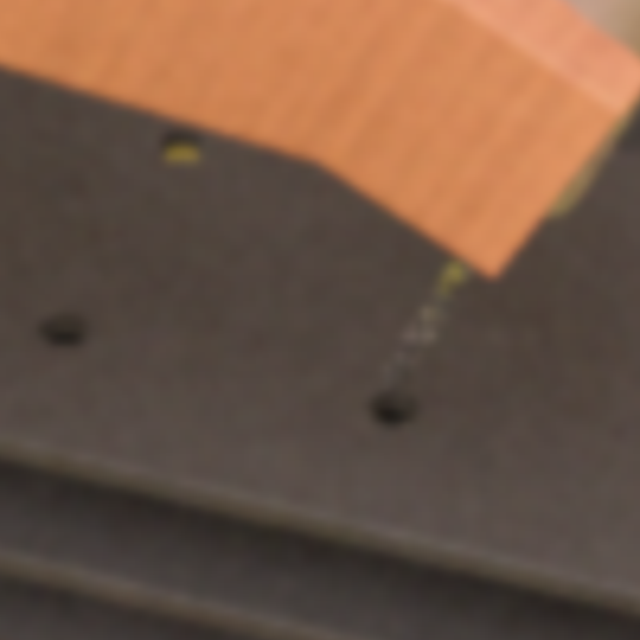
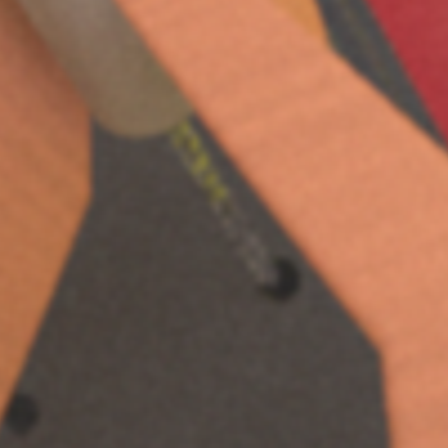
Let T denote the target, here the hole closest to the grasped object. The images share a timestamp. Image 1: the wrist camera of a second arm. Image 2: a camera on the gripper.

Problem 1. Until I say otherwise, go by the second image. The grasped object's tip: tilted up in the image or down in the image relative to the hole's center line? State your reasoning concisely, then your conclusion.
Tip at (274, 286)
30 mm back along its center line: (181, 135)
If it were straight, that would be at (138, 267)
The difference has a component of 137.9 px up in the image
At about 11.55 px/mm, that's 137.9 / 11.55 = 11.9 mm
Its rear end leans asin(11.9 / 30) = 23° that way, so its tip points down in the image
So: Down
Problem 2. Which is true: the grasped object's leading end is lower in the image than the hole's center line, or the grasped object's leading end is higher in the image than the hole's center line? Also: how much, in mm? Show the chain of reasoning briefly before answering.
Tip at (274, 286), hole at (278, 279)
Gap along the axis ≈ 1.5 mm
Pushed straight in, it lands at (279, 287)
Its miss has a component of 7.3 px down in the image
Scale that way ≈ 9.81 px/mm
Offset = 7.3 / 9.81 = 0.7 mm
So: Lower, 0.7 mm
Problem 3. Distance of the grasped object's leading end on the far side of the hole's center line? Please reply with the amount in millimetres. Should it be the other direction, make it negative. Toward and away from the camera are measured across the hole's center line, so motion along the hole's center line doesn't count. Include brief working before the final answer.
The second image: tip at (274, 286), hole at (278, 279)
The first image: tip at (386, 391), hole at (393, 407)
Let g be the gap along the axis, d the offset away from the second image's camera, and s the offset downward in the second image
s ≈ 0.7 mm
In the second image it looks 0.3 mm out along the axis: 0.37 g + 0.93 d - 0.01 s = 0.3
In the first image it looks 1.4 mm out along the axis: 0.76 g + 0.42 d + 0.5 s = 1.4
Solving: g = 1.5 mm, d = -0.3 mm
So: -0.3
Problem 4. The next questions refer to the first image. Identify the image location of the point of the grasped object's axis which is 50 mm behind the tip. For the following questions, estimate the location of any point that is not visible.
(569, 83)
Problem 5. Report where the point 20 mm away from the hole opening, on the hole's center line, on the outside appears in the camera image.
(407, 232)
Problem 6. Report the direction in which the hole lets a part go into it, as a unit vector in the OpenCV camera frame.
[-0.09, 0.81, 0.58]
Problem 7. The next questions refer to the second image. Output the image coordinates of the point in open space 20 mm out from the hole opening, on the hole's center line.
(194, 267)
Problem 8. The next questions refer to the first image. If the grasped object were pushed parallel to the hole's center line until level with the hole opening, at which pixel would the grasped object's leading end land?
(385, 403)
